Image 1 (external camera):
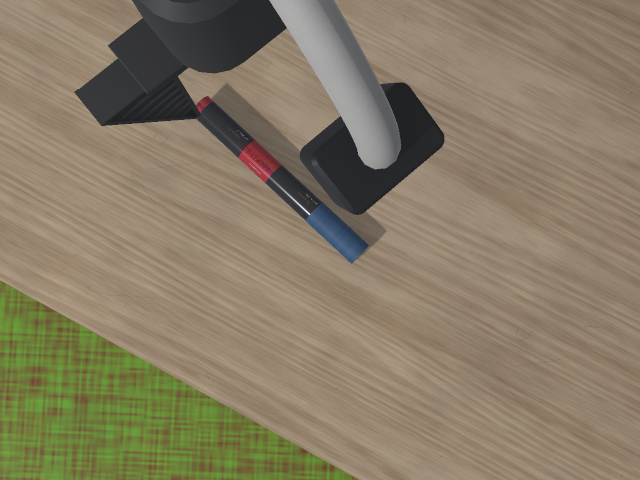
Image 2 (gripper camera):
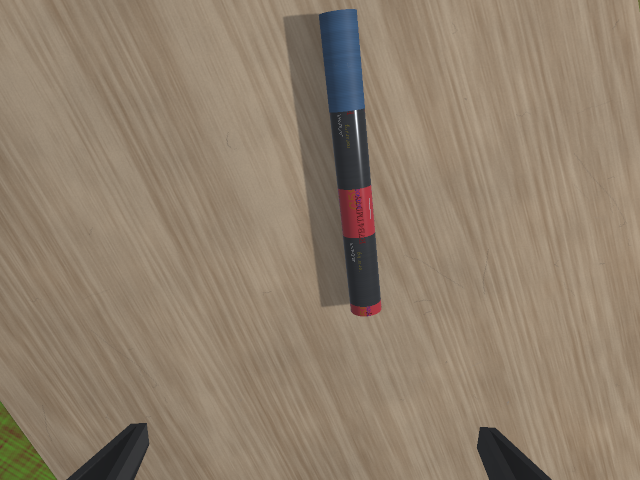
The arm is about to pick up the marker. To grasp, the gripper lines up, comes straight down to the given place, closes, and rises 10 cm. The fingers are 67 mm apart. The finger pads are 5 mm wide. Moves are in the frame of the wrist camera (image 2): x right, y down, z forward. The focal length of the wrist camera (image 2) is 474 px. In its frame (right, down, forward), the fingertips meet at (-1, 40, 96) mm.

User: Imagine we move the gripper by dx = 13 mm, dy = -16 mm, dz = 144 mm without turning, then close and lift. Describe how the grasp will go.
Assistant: It's held firmly, and lifts cleanly.

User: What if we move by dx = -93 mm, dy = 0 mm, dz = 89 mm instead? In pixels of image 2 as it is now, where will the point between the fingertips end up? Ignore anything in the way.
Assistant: (78, 341)
